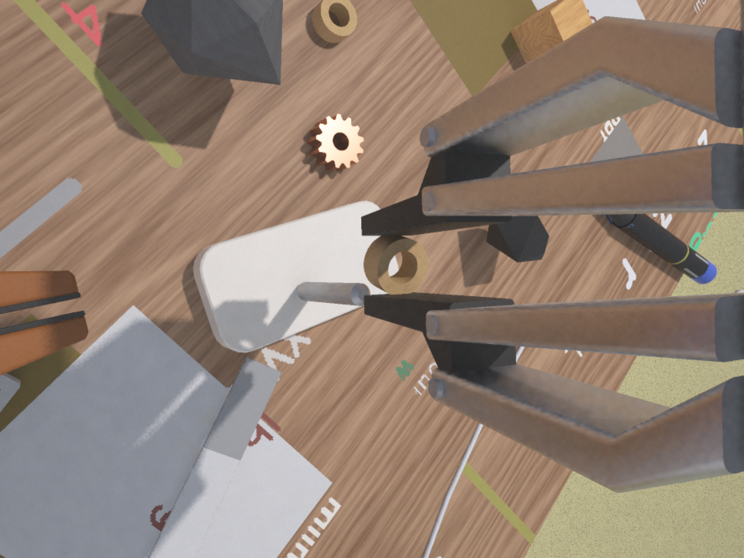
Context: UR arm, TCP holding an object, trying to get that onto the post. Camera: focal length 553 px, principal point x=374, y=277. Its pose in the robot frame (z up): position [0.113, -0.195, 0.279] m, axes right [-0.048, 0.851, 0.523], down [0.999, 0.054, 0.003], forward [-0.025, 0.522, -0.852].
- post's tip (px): x=363, y=294
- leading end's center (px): x=388, y=261
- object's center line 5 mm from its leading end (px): x=396, y=264
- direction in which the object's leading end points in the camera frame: [-0.48, -0.25, 0.84]

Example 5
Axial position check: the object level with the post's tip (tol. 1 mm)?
no
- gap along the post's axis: 16.3 mm
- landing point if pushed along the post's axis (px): x=362, y=262
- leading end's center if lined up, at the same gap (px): x=388, y=296

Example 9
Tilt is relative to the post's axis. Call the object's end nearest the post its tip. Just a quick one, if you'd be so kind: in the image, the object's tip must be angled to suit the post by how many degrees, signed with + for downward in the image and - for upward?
+14°

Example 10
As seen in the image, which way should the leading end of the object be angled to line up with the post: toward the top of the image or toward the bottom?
bottom

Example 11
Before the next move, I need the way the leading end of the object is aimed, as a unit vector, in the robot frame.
[-0.25, 0.02, -0.97]

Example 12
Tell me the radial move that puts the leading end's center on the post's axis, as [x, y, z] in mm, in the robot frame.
[11.3, 0.8, 0.0]

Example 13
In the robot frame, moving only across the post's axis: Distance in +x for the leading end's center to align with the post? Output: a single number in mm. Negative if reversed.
+11.3

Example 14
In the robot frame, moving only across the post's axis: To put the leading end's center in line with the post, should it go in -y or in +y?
+y

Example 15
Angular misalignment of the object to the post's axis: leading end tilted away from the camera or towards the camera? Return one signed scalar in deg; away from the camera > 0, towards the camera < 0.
+2

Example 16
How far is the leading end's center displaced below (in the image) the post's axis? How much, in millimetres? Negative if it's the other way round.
-11.4
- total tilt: 14°
